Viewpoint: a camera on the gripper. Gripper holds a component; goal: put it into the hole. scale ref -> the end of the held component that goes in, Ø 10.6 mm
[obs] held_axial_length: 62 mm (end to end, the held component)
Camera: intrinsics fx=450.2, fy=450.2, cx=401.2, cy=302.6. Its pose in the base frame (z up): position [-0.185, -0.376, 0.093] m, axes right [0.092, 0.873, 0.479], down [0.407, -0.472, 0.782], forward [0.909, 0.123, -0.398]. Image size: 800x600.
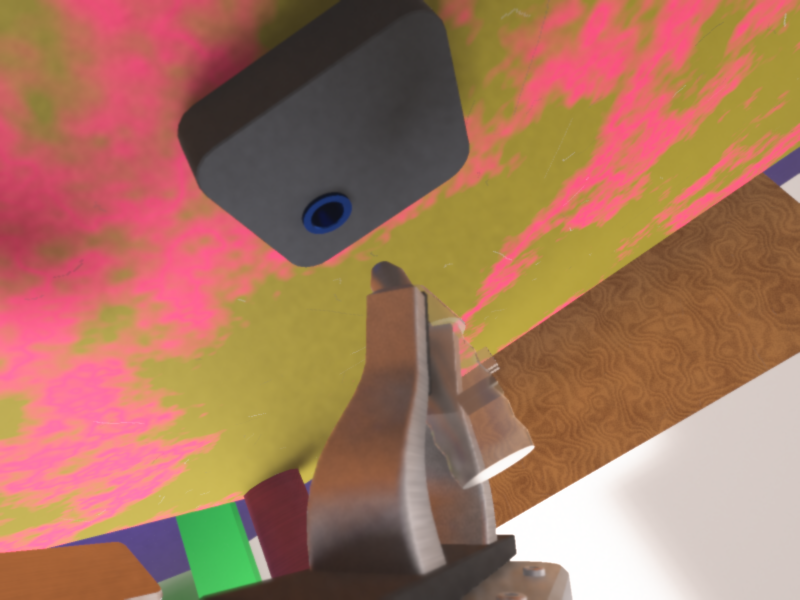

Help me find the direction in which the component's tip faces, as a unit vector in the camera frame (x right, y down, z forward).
[-0.45, -0.75, 0.48]
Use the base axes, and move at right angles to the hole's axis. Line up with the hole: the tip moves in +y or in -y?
-y
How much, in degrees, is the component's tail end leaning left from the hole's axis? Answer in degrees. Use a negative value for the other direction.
1
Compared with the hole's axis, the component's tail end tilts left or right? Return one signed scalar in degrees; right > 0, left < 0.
-1
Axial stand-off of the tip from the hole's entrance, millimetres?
25.3 mm
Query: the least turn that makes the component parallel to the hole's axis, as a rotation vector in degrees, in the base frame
[-1, 5, 0]
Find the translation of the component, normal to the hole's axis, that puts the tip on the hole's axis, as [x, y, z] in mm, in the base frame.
[0.5, -5.2, 0.0]
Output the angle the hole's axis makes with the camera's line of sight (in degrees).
52°
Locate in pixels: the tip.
(380, 268)
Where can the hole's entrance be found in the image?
(328, 215)
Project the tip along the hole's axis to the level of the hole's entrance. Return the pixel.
(343, 207)
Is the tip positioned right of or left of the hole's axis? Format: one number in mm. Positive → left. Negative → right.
-5.3
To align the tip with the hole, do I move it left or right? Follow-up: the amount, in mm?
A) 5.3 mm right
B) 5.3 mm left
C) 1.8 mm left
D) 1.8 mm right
B
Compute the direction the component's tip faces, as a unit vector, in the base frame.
[0.09, 0.03, -1.00]
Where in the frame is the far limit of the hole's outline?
(334, 224)
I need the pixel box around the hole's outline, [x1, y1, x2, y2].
[311, 202, 344, 228]
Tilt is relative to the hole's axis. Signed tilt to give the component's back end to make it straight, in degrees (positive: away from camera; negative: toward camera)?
+6°
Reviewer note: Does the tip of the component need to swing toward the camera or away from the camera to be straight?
The tip needs to swing 6° toward the camera.
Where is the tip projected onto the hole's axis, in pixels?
(364, 277)
